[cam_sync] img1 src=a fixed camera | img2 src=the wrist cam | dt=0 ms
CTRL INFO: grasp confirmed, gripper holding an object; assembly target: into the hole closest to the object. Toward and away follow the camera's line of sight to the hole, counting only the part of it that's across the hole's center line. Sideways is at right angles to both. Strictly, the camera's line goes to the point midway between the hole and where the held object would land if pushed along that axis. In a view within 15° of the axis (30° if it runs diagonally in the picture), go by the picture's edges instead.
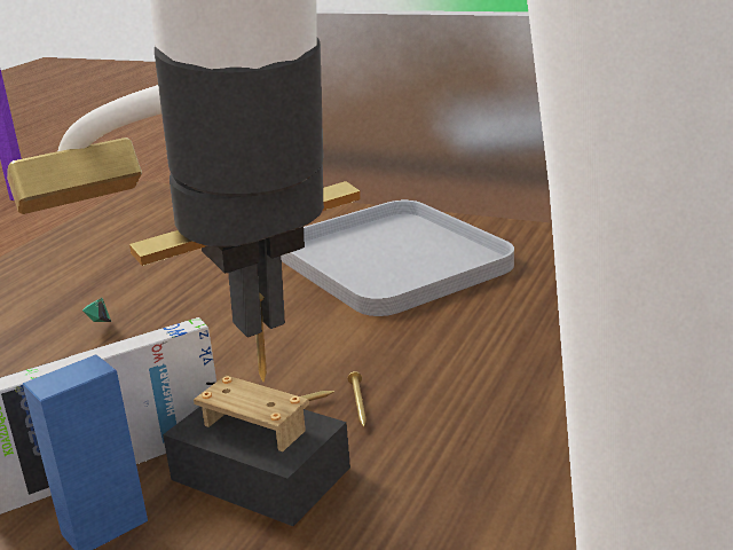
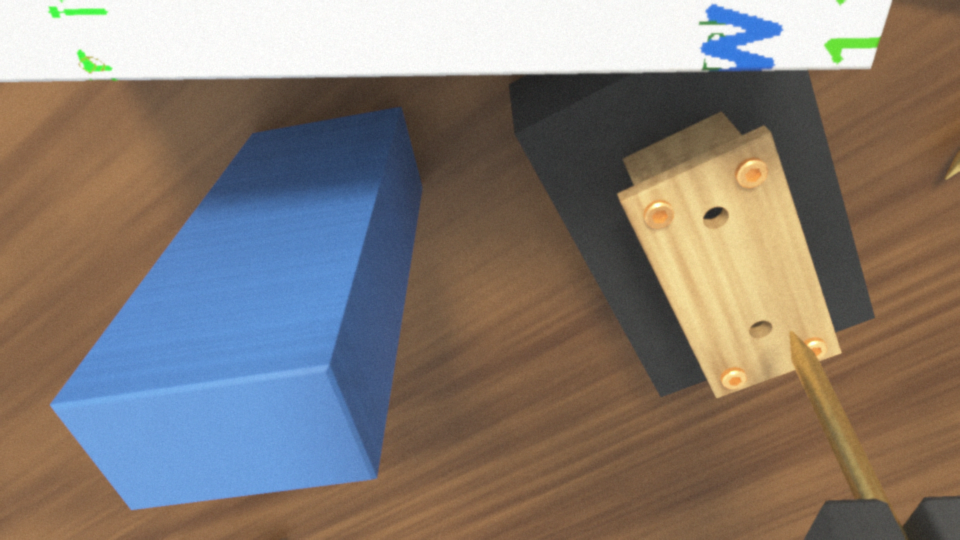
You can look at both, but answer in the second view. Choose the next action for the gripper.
Tilt the object's back end 5° right and 6° toward the camera, pivoting on its tip. Shift the object 4.9 mm left and 6.4 mm away from the camera. Then slide it straight in.
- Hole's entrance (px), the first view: x=270, y=404
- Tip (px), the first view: x=263, y=381
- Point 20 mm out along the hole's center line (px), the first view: x=266, y=373
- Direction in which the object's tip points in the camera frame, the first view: [0.00, 0.85, 0.53]
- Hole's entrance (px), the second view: x=760, y=329
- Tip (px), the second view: x=791, y=331
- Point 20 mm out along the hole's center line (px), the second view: x=798, y=395
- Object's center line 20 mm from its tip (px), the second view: x=831, y=416
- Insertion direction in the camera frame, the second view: [-0.01, -0.56, 0.83]
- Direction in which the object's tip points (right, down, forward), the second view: [0.00, -0.66, 0.75]
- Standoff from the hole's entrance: 10.6 mm
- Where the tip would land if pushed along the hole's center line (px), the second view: x=771, y=299
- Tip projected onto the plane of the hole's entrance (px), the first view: x=265, y=397

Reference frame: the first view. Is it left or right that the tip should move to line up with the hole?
Right
